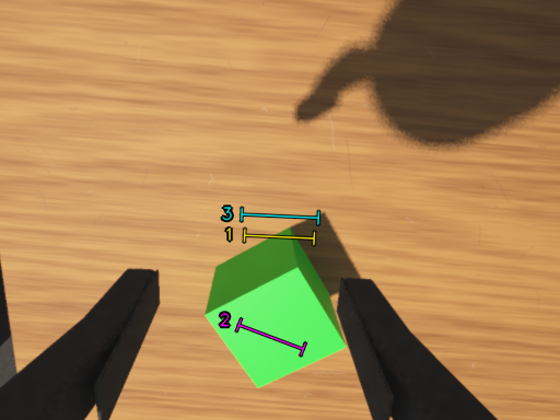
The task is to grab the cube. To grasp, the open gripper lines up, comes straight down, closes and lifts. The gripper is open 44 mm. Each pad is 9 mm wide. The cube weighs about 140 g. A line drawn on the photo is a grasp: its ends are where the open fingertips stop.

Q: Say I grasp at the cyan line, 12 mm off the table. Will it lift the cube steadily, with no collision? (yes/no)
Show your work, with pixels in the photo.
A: Open fingertips: [241, 214] and [318, 217]
Way in: clear.
Between the pads: nothing. They close 6 mm to the side of it.
Answer: no
